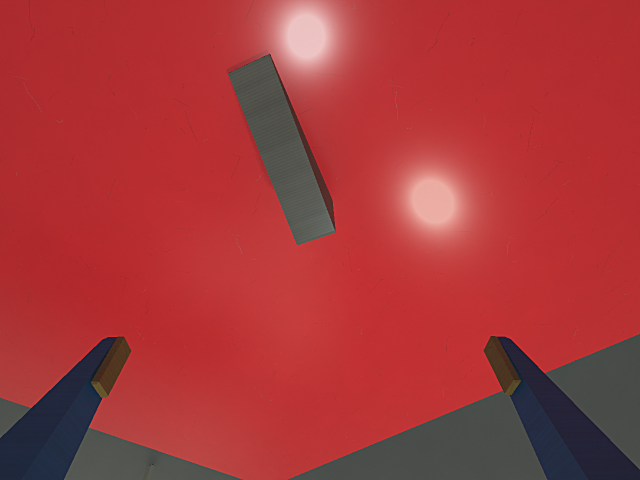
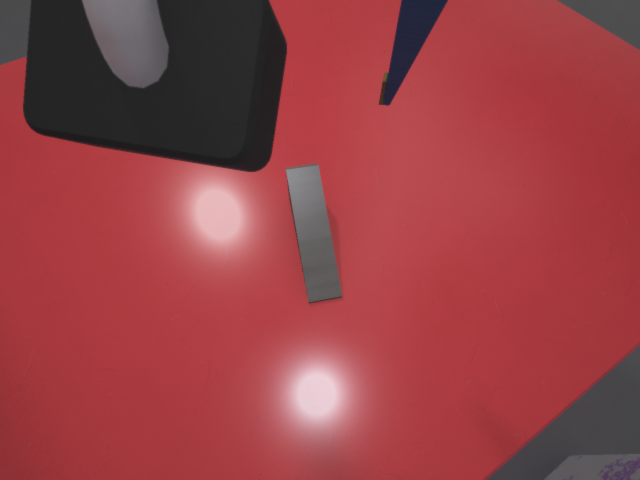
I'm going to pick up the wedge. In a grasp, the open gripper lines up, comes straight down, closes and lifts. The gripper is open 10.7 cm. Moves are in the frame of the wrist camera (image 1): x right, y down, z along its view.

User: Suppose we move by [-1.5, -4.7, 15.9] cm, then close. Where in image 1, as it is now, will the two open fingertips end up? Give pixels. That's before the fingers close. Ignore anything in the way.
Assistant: [228, 218] and [365, 220]

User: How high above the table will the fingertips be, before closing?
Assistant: 0.8 cm

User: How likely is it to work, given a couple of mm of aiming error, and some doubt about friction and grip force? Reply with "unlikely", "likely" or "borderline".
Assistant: unlikely
